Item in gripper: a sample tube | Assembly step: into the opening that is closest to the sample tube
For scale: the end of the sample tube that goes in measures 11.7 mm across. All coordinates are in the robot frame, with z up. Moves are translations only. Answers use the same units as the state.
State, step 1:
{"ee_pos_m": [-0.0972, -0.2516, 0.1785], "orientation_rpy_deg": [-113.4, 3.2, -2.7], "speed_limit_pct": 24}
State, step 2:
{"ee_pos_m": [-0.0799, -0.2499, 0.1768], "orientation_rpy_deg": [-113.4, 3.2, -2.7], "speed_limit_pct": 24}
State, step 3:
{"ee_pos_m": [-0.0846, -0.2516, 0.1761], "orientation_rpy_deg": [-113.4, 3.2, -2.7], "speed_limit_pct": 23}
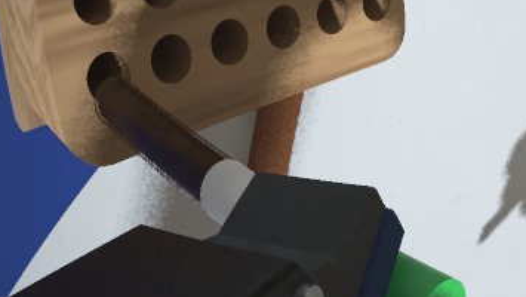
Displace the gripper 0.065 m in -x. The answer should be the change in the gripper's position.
[-0.0650, 0.0000, 0.0000]
